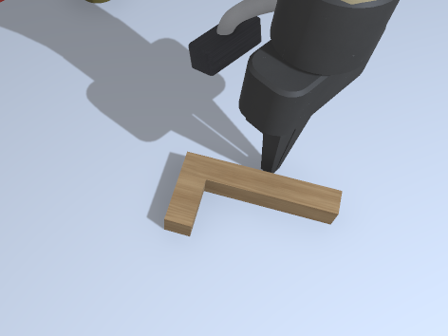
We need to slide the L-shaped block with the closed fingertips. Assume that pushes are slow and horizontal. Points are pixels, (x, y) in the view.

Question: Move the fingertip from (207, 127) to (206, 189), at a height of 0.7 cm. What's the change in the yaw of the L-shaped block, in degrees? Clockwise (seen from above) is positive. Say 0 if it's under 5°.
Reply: -21

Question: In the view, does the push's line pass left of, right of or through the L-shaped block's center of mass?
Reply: Left of it

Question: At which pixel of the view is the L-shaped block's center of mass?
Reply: (239, 191)
